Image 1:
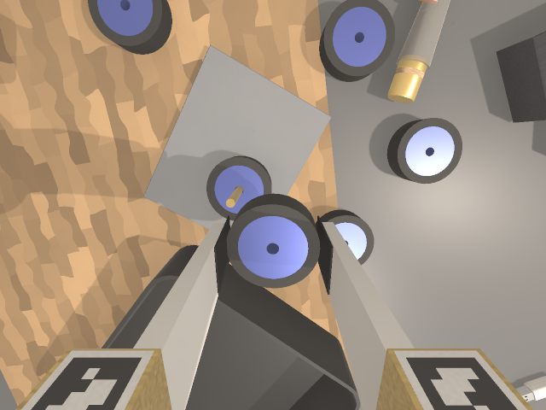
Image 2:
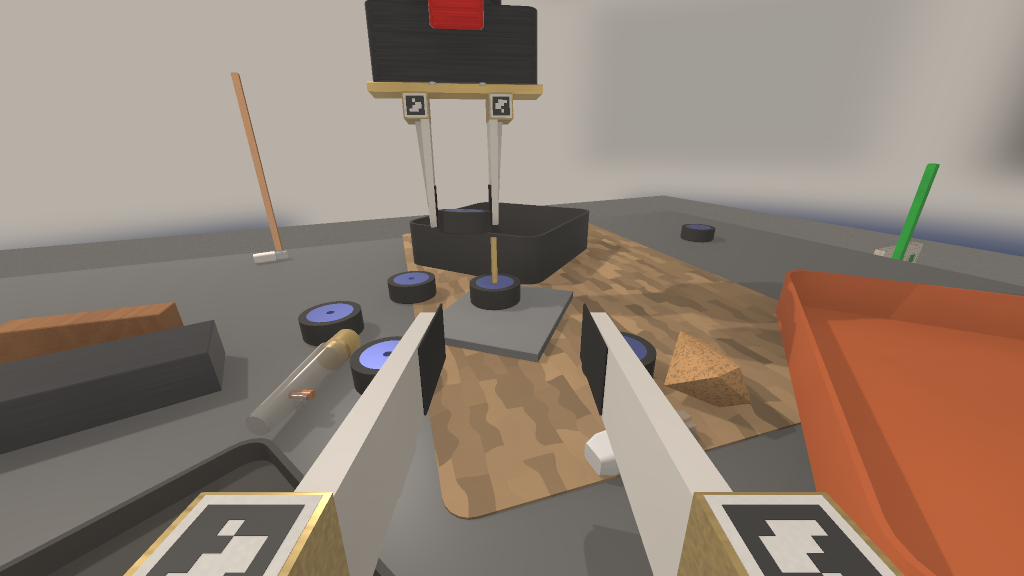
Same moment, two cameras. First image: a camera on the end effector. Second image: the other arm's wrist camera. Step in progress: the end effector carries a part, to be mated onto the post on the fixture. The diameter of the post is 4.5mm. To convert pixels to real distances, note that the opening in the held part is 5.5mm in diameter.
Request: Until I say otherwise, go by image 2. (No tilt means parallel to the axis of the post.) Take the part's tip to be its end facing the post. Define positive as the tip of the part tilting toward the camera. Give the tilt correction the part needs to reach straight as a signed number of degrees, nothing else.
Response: -6

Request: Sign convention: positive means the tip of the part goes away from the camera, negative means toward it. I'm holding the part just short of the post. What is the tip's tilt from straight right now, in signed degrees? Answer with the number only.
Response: -6

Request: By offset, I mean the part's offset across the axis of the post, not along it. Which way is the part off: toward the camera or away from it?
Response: Away from the camera, 13.1 mm.

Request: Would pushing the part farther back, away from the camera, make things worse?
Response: Yes

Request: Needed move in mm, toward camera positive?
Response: 13.1 mm

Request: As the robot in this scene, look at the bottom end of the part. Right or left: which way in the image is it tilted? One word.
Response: left

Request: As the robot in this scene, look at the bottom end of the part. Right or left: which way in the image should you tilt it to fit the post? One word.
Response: right

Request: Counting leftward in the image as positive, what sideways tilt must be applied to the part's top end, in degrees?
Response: 3°

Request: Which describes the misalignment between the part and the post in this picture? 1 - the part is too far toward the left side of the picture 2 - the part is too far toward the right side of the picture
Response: 1
